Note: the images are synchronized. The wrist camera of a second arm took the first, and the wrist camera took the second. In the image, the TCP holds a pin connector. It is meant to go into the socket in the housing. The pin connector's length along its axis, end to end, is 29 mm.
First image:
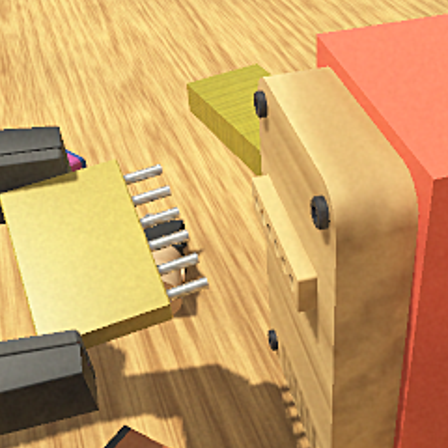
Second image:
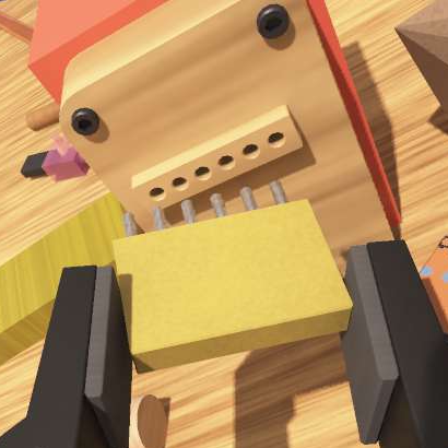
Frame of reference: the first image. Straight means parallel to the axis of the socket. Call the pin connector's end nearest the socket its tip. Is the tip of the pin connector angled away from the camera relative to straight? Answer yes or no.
yes

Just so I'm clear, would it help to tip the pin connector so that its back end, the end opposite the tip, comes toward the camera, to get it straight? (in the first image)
No

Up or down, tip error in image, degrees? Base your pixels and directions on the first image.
Up 7°

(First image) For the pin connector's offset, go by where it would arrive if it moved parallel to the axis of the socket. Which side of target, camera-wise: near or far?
Near.

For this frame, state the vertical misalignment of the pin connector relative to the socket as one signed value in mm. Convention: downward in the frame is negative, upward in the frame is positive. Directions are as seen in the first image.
+6.2 mm

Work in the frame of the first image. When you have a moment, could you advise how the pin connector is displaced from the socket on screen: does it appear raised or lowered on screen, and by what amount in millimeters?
Raised, 6.2 mm

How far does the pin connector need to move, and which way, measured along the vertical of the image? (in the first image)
6.2 mm toward the bottom
